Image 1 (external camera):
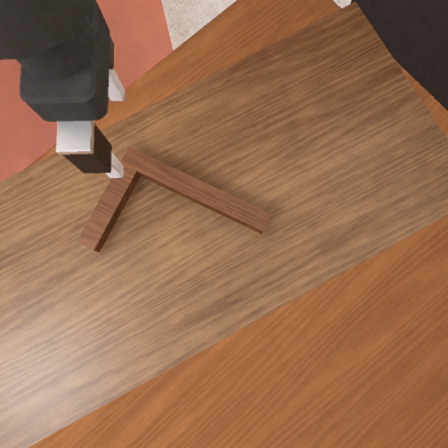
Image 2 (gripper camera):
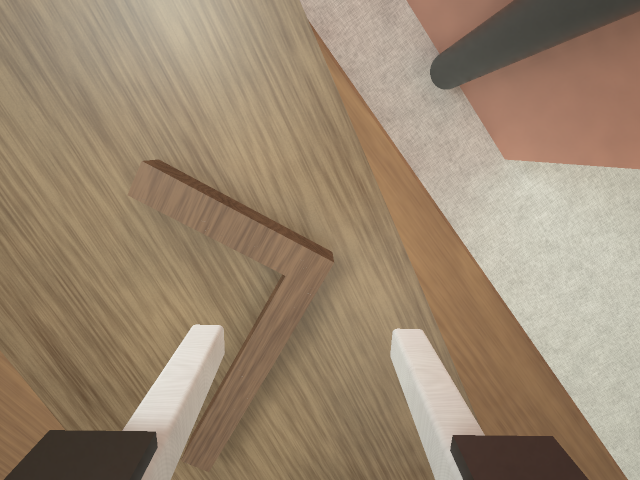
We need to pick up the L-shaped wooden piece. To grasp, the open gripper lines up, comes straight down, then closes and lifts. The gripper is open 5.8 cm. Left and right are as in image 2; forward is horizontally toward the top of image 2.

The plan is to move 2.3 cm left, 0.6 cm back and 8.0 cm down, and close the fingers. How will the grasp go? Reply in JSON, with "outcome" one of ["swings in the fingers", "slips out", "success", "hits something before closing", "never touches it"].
{"outcome": "hits something before closing"}

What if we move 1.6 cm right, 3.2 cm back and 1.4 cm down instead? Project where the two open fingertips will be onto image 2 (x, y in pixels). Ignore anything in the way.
[277, 390] and [417, 392]

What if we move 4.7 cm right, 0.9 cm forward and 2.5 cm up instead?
[371, 356] and [578, 360]
